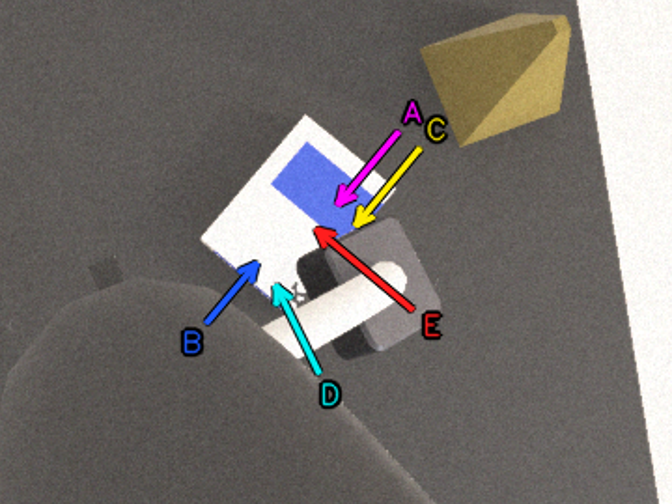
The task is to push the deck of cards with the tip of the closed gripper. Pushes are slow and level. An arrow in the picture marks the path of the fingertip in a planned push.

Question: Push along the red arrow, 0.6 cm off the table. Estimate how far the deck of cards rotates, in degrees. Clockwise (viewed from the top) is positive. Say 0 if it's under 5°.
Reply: 0
